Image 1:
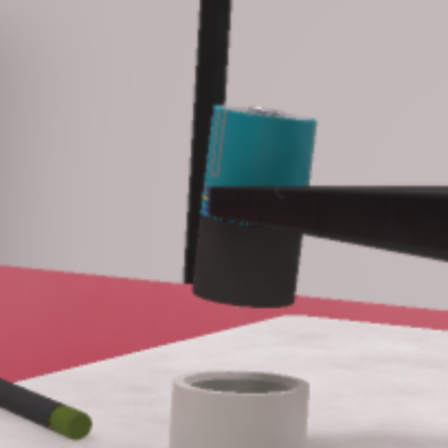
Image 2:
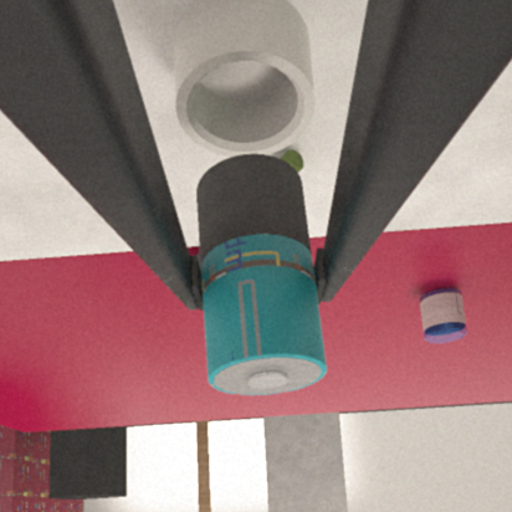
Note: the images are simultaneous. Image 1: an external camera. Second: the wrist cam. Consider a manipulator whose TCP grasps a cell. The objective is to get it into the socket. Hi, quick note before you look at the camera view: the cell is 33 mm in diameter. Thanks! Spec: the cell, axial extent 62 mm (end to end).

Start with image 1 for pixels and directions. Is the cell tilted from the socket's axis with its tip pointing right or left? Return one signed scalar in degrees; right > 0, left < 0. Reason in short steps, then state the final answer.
Tip at [243, 297]
50 mm back along its center line: [262, 146]
If it were straight, that would be at [253, 145]
The difference has a component of 9.0 px right
At about 3.16 px/mm, that's 9.0 / 3.16 = 2.8 mm
Its tail end leans asin(2.8 / 50) = 3° that way, so its tip points left
Answer: -3

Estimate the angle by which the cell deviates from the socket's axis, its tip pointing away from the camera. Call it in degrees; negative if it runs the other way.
4
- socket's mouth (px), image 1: [242, 382]
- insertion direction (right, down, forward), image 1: [-0.07, 1.00, 0.05]
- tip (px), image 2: [249, 192]
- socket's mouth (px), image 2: [245, 111]
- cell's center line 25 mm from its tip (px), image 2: [256, 263]
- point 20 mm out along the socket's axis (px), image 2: [249, 167]
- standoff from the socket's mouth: 27.7 mm
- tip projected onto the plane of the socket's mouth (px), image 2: [245, 115]
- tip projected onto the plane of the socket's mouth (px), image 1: [238, 381]

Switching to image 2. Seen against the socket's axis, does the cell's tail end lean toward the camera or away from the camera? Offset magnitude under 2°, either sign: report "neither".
toward

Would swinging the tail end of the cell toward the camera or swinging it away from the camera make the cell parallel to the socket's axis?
away
